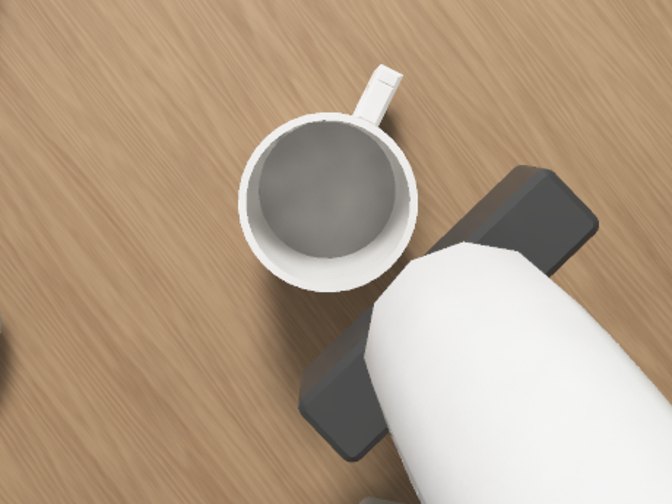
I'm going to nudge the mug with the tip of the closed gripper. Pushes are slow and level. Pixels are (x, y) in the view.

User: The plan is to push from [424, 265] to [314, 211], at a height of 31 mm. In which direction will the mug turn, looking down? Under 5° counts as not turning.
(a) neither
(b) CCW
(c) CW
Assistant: c

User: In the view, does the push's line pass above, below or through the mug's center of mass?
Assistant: Below it

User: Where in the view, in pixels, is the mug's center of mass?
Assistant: [332, 183]

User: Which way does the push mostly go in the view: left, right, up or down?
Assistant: left
